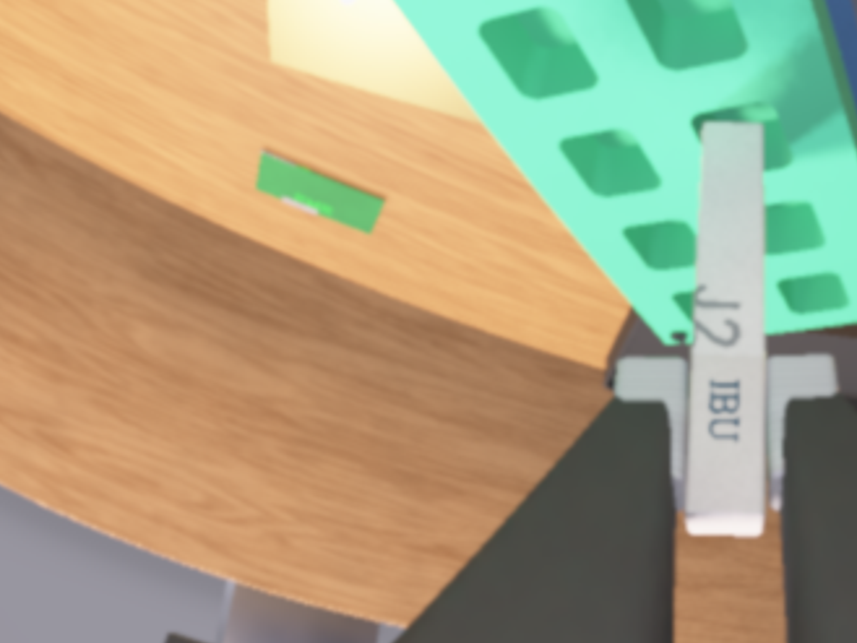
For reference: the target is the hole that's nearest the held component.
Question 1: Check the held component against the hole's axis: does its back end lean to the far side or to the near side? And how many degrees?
0°
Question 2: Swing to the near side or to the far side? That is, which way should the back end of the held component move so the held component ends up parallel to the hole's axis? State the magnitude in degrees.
0°
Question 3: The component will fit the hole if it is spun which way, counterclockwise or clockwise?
counterclockwise
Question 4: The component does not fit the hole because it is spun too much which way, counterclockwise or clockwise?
clockwise
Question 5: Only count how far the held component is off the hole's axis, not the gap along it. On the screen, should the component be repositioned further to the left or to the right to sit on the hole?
It should be repositioned further to the right.
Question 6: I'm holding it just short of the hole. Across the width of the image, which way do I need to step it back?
To the right.
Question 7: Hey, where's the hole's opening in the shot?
(743, 141)
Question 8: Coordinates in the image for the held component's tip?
(732, 148)
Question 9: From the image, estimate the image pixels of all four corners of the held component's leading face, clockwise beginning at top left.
(702, 121), (763, 122), (760, 173), (704, 172)
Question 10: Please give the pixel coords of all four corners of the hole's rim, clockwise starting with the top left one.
(684, 115), (770, 98), (797, 166), (719, 179)
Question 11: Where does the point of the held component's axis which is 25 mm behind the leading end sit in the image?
(730, 271)
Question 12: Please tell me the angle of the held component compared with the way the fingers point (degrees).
17°
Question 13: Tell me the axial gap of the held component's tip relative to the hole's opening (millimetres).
2 mm
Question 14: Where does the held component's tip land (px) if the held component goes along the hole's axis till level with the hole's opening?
(733, 141)
